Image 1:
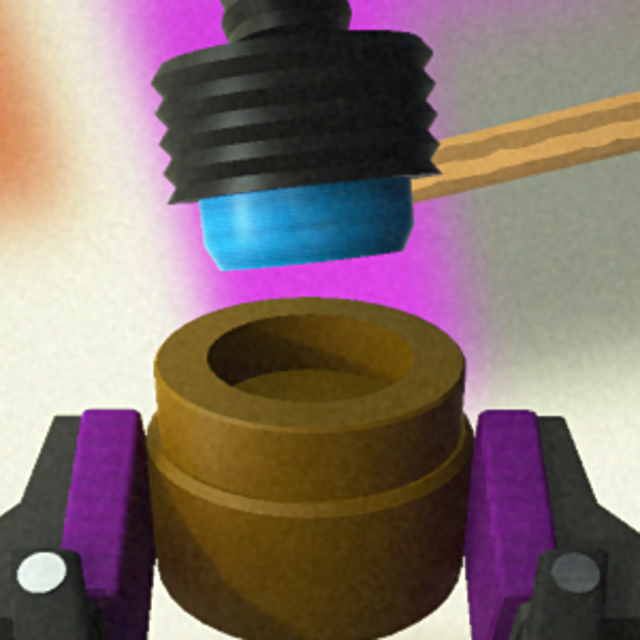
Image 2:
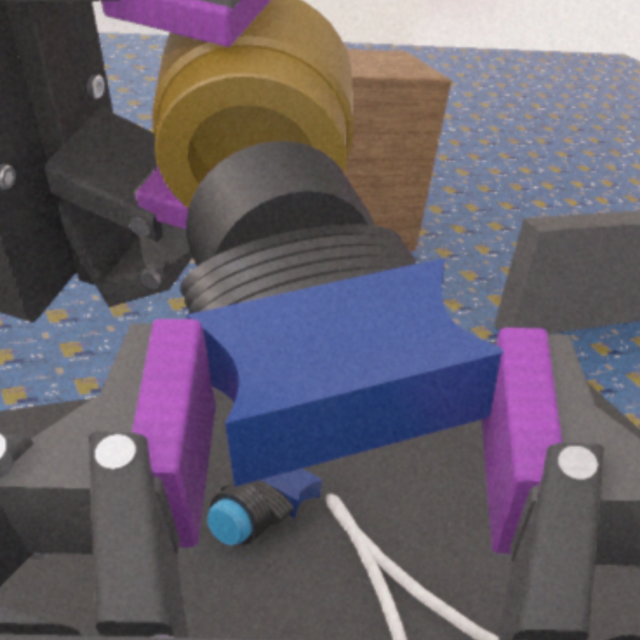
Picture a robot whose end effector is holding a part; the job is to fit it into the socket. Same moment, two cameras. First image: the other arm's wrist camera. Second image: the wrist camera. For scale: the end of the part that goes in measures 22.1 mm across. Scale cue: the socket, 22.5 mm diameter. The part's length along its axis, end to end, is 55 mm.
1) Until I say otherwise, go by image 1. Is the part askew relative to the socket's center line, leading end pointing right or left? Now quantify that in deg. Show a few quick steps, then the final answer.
Leading end at (312, 259)
20 mm back along its center line: (290, 57)
If it were straight, that would be at (312, 57)
The difference has a component of 22.5 px left
At about 10.21 px/mm, that's 22.5 / 10.21 = 2.2 mm
Its back end leans asin(2.2 / 20) = 6° that way, so its leading end points right
So: Right, 6°
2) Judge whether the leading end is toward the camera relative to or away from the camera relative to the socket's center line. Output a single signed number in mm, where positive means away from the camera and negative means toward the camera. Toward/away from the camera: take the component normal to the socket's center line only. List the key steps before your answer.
Image 1: leading end at (312, 259), socket at (310, 354)
Image 2: leading end at (259, 198), socket at (251, 160)
Let g be the gap along the axis, d the offset away from image 1's camera, and s the offset to the right in image 1
s ≈ 0.2 mm
In image 1 it looks 9.9 mm out along the axis: 0.91 g + 0.42 d = 9.9
In image 2 it looks 1.8 mm across the axis (right is positive): 0.99 d + 0.11 s = 1.8
Solving: g = 10.1 mm, d = 1.8 mm
So: 1.8
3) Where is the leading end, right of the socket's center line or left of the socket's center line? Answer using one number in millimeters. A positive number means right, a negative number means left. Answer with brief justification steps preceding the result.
Leading end at (312, 259), socket at (310, 354)
Gap along the axis ≈ 10.1 mm
Pushed straight in, it lands at (311, 347)
Its miss has a component of 1.5 px right
Scale that way ≈ 9.15 px/mm
Offset = 1.5 / 9.15 = 0.2 mm
So: 0.2
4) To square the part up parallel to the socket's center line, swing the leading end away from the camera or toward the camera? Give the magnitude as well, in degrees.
Away, 18°
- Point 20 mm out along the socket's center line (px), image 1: (310, 169)
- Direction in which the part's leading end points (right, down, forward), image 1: [0.10, 0.96, 0.25]
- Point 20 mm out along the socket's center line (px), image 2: (246, 235)
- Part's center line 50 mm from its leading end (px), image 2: (360, 392)
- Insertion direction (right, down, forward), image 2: [-0.03, -0.78, 0.63]
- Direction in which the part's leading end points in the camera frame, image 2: [-0.35, -0.67, 0.66]
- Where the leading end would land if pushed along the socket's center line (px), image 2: (262, 161)
